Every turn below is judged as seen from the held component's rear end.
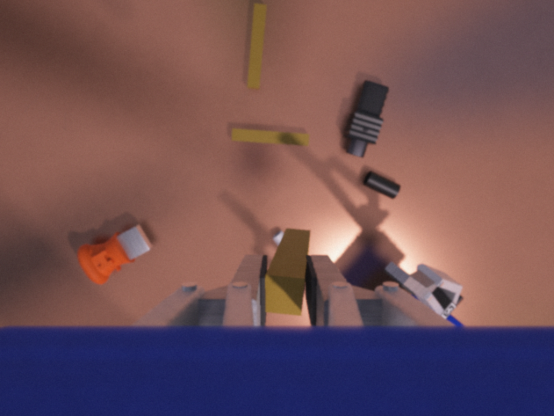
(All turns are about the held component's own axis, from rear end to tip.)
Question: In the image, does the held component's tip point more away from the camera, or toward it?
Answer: away
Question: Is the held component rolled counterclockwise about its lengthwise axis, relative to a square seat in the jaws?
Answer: no
